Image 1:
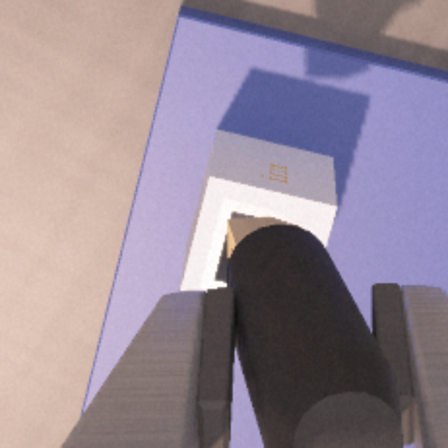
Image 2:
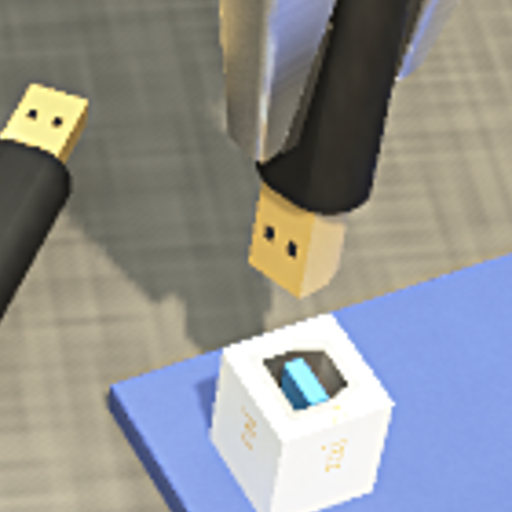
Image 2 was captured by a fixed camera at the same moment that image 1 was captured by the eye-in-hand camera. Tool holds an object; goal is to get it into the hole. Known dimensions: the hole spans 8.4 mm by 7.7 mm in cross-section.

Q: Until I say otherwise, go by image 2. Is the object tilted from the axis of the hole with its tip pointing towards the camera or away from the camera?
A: towards
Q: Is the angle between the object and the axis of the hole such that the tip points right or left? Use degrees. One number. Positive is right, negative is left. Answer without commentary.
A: 0
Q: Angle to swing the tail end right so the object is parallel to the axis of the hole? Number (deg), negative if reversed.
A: 0
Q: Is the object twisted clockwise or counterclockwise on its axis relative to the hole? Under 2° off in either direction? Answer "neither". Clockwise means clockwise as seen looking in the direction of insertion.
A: counterclockwise
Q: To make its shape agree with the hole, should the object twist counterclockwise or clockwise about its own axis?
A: clockwise
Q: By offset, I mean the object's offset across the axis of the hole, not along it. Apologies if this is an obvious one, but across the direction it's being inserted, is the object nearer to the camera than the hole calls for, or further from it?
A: further
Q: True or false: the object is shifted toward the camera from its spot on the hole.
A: False
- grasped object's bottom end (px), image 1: [264, 254]
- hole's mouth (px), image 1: [256, 253]
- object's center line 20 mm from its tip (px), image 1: [290, 318]
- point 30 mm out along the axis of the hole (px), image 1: [251, 380]
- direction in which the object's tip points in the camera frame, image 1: [-0.16, -0.18, 0.97]
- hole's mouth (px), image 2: [307, 376]
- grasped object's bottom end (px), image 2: [296, 270]
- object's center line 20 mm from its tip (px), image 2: [323, 120]
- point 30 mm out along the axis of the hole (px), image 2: [343, 189]
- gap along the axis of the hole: 12.6 mm
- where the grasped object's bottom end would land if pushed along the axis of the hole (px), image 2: [283, 345]
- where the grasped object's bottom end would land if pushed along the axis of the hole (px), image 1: [265, 209]
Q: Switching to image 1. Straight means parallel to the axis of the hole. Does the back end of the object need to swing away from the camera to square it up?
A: Yes
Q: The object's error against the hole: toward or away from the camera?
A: Toward
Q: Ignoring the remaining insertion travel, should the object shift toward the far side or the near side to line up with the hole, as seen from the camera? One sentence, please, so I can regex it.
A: It should shift toward the far side.
